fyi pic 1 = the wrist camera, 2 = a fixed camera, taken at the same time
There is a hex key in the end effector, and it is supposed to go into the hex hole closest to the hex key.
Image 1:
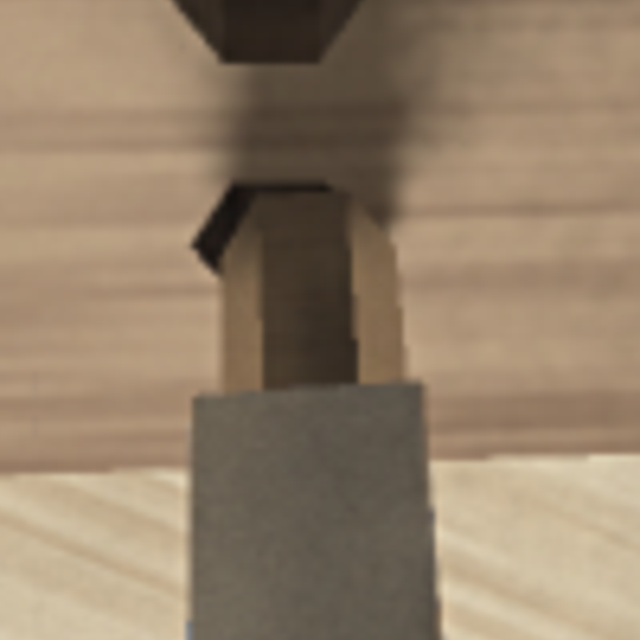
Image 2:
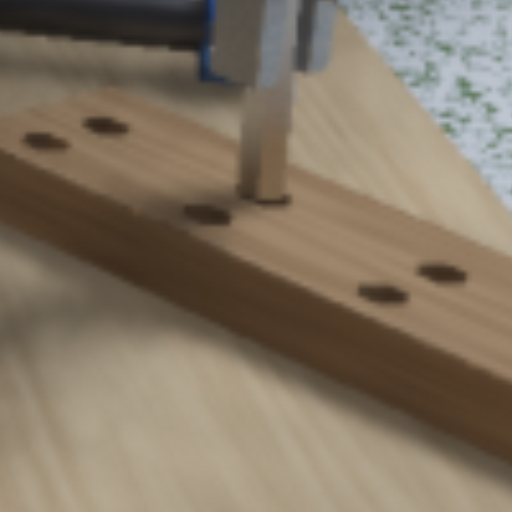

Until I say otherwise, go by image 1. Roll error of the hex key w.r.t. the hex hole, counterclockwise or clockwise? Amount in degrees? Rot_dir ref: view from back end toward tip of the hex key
Counterclockwise, 3°

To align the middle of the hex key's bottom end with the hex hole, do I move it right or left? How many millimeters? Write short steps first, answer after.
Tip at (307, 246), hex hole at (281, 243)
Gap along the axis ≈ 0.3 mm
Pushed straight in, it lands at (307, 242)
Its miss has a component of 26.4 px right
Scale that way ≈ 18.53 px/mm
Offset = 26.4 / 18.53 = 1.4 mm
So: Left, 1.4 mm

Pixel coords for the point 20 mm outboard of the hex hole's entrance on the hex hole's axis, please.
(288, 511)

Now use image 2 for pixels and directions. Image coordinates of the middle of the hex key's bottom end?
(260, 192)

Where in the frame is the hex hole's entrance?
(266, 197)

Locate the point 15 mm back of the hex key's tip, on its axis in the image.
(267, 113)

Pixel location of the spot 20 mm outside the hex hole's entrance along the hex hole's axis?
(279, 90)

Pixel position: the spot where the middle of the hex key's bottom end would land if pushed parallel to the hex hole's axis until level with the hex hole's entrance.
(260, 194)
